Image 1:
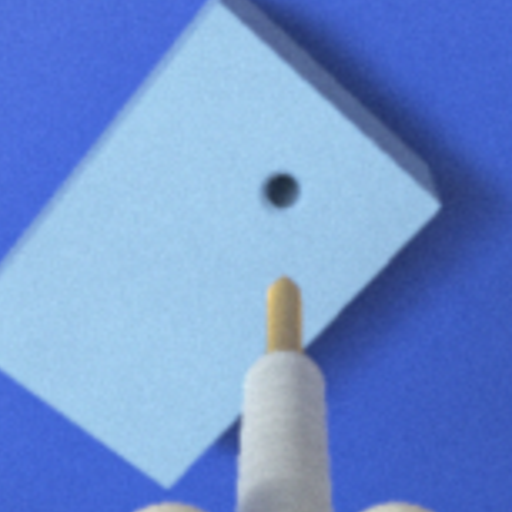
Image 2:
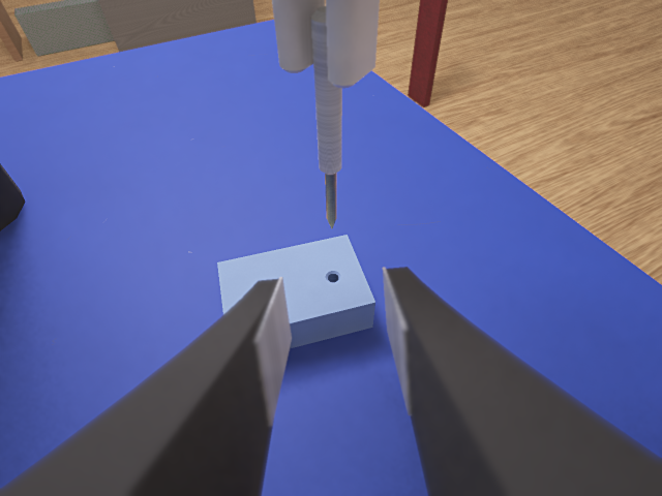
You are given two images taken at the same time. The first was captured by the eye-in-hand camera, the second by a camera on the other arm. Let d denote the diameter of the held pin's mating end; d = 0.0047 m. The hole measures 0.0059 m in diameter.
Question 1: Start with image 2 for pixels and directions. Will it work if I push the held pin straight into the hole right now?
Yes. It's lined up and straight, so push it straight in.
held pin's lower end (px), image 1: [284, 276]
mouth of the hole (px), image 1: [283, 193]
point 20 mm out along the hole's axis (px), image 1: [283, 233]
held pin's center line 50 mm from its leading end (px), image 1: [284, 453]
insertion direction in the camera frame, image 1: [0.00, -0.52, 0.85]
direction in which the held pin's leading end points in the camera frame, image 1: [0.00, -0.52, 0.85]
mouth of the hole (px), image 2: [333, 276]
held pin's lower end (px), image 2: [331, 228]
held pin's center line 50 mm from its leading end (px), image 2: [329, 131]
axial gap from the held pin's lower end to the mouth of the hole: 36.6 mm
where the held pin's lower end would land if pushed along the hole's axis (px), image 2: [333, 277]
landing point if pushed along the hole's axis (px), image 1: [284, 196]
